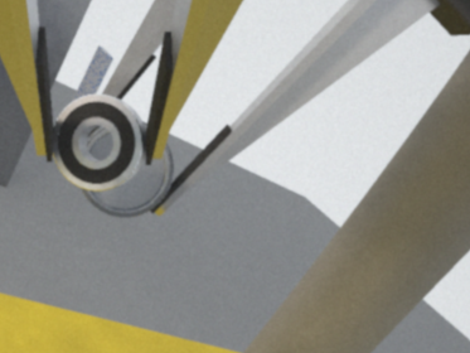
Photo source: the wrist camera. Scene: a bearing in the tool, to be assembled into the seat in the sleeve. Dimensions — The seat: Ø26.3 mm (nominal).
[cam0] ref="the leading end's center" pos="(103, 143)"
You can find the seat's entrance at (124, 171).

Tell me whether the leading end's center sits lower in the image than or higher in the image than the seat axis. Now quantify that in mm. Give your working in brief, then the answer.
Leading end at (103, 143), seat at (124, 171)
Gap along the axis ≈ 17.9 mm
Pushed straight in, it lands at (105, 142)
Its miss has a component of 28.2 px up in the image
Scale that way ≈ 3.18 px/mm
Offset = 28.2 / 3.18 = 8.9 mm
=> 8.9 mm higher
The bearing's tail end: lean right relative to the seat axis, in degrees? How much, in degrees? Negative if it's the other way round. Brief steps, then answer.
Leading end at (103, 143)
10 mm back along its center line: (94, 143)
If it were straight, that would be at (101, 143)
The difference has a component of 6.7 px left
At about 3.69 px/mm, that's 6.7 / 3.69 = 1.8 mm
Its tail end leans asin(1.8 / 10) = 10° that way, so its leading end points right
=> -10
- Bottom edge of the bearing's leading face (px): (102, 188)
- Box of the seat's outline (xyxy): [84, 129, 165, 211]
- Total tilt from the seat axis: 10°
